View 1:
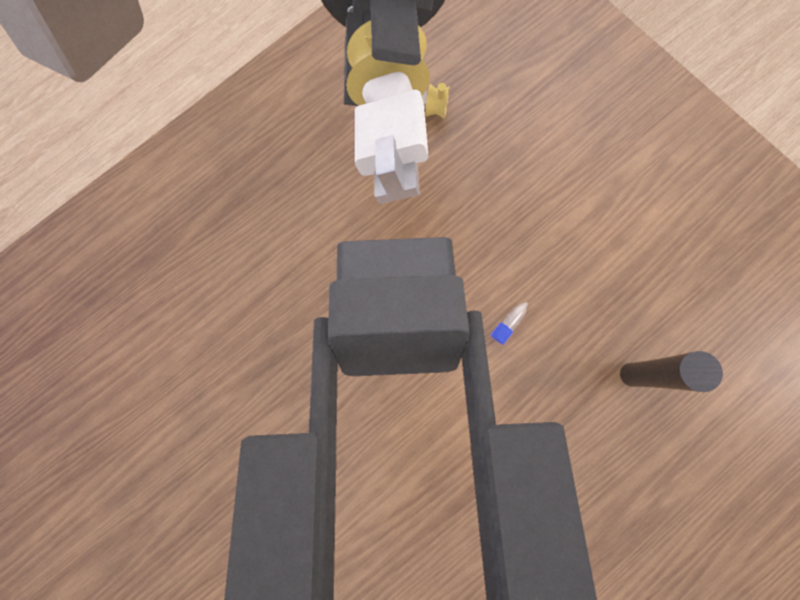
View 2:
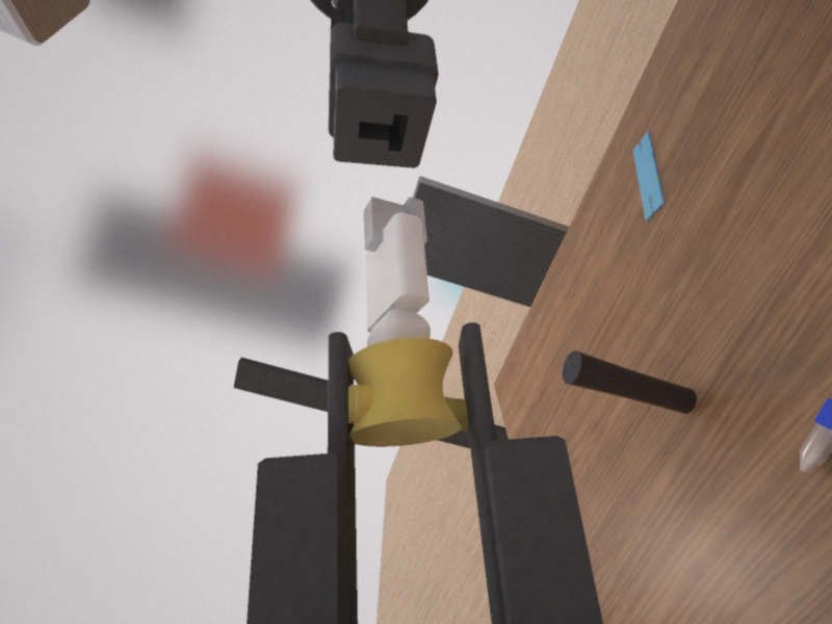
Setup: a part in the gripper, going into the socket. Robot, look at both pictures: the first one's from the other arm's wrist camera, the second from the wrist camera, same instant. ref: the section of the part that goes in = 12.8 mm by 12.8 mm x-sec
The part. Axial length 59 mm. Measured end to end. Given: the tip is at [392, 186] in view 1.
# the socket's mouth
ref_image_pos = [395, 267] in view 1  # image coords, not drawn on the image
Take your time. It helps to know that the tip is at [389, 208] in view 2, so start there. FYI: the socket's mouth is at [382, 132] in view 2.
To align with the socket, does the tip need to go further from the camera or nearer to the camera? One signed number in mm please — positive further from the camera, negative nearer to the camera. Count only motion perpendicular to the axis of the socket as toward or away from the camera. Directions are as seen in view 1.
-1
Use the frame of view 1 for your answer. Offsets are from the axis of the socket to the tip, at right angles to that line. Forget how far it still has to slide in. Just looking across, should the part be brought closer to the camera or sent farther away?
closer
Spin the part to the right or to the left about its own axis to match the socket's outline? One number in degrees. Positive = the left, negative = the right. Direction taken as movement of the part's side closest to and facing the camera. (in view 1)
-16
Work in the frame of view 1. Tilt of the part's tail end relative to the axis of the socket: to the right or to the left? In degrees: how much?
0°
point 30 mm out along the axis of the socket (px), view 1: [391, 176]
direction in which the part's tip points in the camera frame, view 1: [0.04, 0.90, -0.43]
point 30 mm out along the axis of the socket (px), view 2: [386, 216]
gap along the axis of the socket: 27 mm
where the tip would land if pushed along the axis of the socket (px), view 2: [385, 132]
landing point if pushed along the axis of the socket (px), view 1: [396, 269]
